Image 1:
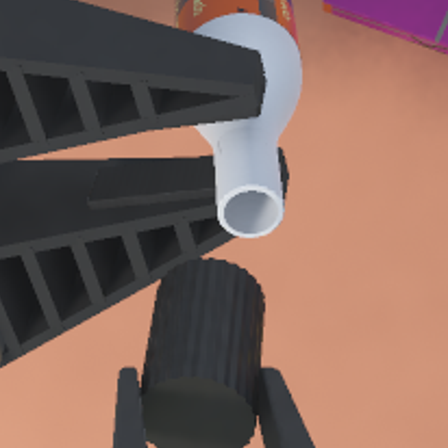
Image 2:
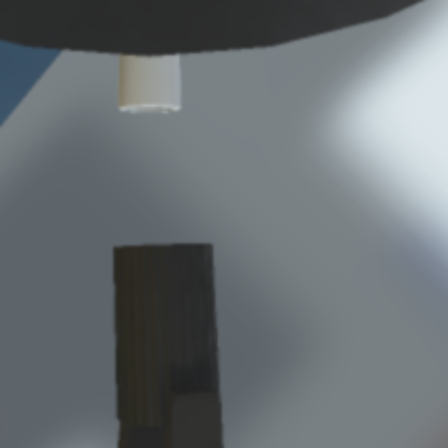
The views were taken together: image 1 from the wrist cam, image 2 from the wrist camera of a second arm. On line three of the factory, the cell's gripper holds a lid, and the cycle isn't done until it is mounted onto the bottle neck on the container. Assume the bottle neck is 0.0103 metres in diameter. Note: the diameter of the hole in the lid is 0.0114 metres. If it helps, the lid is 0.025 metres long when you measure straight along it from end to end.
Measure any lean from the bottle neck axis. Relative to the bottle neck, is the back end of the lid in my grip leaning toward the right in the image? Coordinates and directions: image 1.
No

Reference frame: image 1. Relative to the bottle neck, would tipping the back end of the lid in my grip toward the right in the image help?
Yes
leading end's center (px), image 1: [210, 300]
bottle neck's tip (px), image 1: [250, 212]
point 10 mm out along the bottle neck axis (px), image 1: [254, 251]
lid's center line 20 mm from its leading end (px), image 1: [198, 395]
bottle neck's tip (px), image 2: [149, 109]
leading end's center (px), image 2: [162, 245]
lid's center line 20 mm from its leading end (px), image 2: [167, 382]
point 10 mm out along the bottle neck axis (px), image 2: [149, 169]
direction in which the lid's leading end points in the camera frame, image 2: [-0.03, -0.97, 0.23]
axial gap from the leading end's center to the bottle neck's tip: 21.8 mm
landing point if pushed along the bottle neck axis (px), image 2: [162, 105]
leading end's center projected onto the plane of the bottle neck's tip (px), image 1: [206, 210]

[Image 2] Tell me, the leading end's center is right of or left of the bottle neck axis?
right

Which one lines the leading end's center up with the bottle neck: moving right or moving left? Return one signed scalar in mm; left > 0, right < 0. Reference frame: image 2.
+2.1

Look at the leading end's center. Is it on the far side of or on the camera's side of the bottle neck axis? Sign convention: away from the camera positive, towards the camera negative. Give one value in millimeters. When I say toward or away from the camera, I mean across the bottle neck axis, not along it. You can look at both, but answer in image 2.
-6.5

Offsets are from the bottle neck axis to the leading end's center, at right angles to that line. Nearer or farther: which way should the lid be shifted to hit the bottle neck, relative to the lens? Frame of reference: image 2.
Farther
